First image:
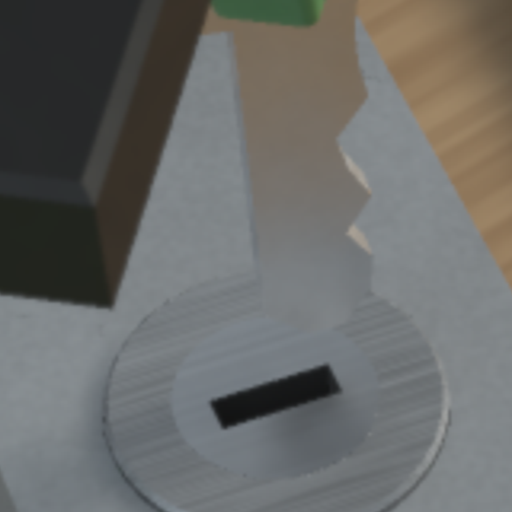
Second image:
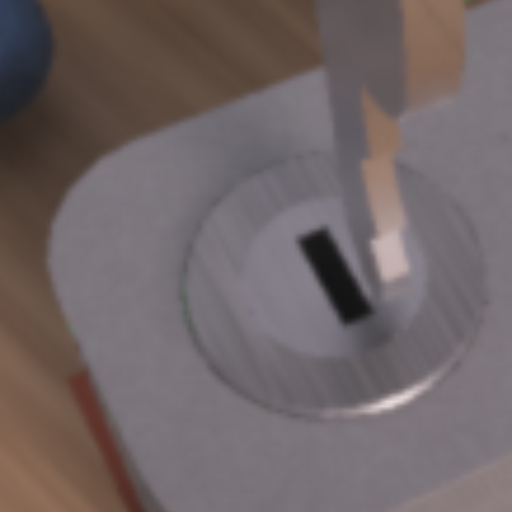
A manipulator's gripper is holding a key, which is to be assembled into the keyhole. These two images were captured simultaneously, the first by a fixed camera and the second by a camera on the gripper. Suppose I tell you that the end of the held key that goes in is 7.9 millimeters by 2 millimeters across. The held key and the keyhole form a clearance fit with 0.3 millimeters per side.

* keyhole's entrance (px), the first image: (275, 396)
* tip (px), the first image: (322, 317)
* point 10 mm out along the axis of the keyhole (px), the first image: (270, 298)
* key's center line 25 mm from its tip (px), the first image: (298, 57)
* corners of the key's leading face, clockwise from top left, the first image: (301, 310), (335, 301), (344, 323), (310, 333)
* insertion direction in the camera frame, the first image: [0.02, 0.55, 0.84]
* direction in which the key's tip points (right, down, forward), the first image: [0.05, 0.51, 0.86]
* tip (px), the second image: (382, 283)
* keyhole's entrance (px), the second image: (334, 276)
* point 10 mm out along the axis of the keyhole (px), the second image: (329, 206)
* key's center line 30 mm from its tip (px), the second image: (352, 11)
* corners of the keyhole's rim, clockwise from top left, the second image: (295, 239), (326, 226), (375, 313), (343, 327)
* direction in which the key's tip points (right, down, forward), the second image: [-0.02, 0.48, 0.88]
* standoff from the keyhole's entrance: 4.1 mm
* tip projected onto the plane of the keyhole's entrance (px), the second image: (383, 309)
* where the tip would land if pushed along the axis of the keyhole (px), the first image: (323, 357)

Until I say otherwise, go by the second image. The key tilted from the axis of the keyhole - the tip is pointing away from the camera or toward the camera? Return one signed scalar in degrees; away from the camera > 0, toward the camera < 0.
-2

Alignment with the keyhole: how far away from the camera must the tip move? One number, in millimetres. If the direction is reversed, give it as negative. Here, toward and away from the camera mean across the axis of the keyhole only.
3.1

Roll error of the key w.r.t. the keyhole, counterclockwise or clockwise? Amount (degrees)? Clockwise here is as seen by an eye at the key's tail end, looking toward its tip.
clockwise, 4°

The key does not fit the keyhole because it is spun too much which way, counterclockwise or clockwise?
clockwise

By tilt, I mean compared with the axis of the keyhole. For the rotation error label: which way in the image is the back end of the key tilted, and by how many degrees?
Left, 2°

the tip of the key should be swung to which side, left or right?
left

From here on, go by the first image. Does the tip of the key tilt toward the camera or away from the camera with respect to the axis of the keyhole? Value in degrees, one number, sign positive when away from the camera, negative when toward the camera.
2

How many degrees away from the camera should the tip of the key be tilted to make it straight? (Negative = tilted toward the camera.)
-2°

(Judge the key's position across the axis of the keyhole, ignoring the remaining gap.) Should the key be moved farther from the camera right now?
No

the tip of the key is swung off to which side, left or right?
right

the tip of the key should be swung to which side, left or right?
left
